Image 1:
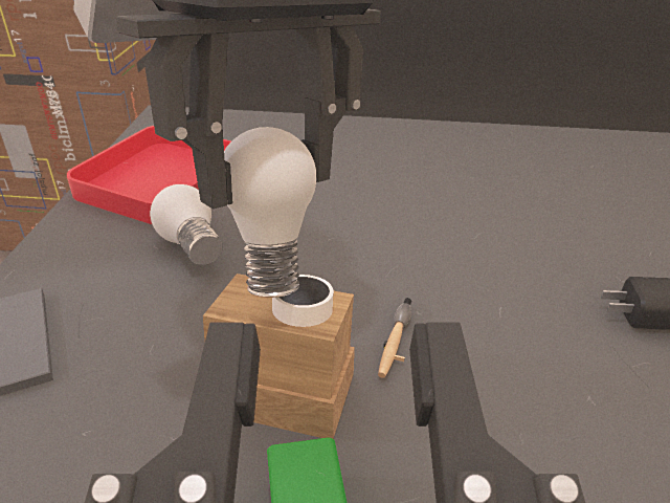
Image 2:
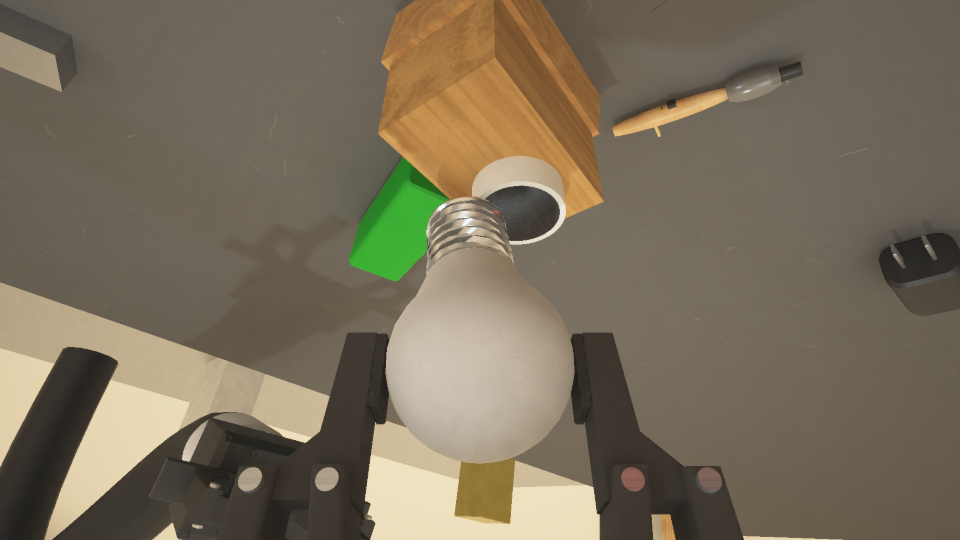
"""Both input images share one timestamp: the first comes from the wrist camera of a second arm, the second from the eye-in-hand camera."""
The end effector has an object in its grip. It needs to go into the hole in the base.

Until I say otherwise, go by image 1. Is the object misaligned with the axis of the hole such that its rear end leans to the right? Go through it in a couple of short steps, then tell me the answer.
Leading end at (273, 288)
50 mm back along its center line: (267, 187)
If it were straight, that would be at (272, 193)
The difference has a component of 5.6 px to the left
At about 2.21 px/mm, that's 5.6 / 2.21 = 2.5 mm
Its rear end leans asin(2.5 / 50) = 3° that way, so its leading end points to the right
Answer: No
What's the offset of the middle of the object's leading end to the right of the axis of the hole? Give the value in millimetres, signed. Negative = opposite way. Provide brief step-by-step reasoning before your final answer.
Leading end at (273, 288), hole at (302, 290)
Gap along the axis ≈ 6.5 mm
Pushed straight in, it lands at (273, 300)
Its miss has a component of 29.4 px to the left
Scale that way ≈ 2.01 px/mm
Offset = 29.4 / 2.01 = 14.6 mm
Answer: -14.6
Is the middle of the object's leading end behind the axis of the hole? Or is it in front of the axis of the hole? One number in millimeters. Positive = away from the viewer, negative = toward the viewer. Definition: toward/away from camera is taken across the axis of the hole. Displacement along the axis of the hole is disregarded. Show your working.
Image 1: leading end at (273, 288), hole at (302, 290)
Image 2: leading end at (466, 227), hole at (518, 215)
Let g be the gap along the axis, d the offset away from image 1's camera, and s the offset to the right in image 1
s ≈ -14.7 mm
In image 1 it looks 0.5 mm out along the axis: 0.84 g + 0.54 d + 0.02 s = 0.5
In image 2 it looks 2.9 mm out along the axis: 0.75 g - 0.5 d + 0.44 s = 2.9
Solving: g = 6.6 mm, d = -8.8 mm
Answer: -8.8
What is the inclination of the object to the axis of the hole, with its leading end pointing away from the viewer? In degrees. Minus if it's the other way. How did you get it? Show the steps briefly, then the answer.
If it were straight, the object would be seen about 58° from end-on
It's seen about 70° from end-on
Its rear end leans 70 - 58 = 12° away from the viewer, so its leading end points toward the viewer
Answer: -12
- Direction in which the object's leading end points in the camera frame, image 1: [0.02, 0.96, 0.28]
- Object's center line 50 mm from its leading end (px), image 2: (478, 349)
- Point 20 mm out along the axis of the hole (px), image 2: (521, 263)
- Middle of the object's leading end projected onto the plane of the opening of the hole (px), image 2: (466, 212)
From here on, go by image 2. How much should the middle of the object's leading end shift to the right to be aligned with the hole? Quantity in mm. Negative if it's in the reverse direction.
17.1
